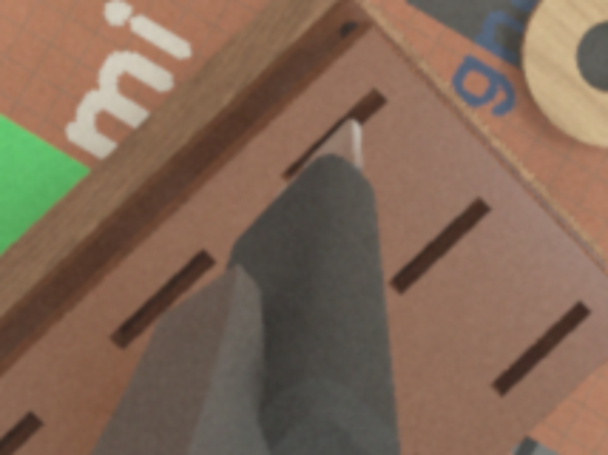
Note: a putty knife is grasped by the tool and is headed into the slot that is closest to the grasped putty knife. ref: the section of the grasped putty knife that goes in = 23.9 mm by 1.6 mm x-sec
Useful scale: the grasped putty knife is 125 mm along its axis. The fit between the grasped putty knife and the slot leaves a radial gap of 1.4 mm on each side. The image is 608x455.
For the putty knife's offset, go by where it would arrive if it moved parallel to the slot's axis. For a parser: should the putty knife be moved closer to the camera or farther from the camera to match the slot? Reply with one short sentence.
It should be moved farther from the camera.

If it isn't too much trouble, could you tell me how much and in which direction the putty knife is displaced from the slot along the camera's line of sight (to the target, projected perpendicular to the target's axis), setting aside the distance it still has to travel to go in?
7.2 mm toward the camera

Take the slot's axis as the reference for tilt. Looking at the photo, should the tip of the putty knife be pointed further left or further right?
It should be pointed further left.

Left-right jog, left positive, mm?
-5.8 mm

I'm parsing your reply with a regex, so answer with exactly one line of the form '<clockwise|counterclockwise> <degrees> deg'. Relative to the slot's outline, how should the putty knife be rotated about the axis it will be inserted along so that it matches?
clockwise 3 deg

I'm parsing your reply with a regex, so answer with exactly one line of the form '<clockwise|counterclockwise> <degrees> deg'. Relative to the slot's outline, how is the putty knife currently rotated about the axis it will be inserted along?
counterclockwise 3 deg

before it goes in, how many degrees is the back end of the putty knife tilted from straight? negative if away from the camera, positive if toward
+11°

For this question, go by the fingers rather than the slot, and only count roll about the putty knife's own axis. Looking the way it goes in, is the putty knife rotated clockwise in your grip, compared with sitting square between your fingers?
No
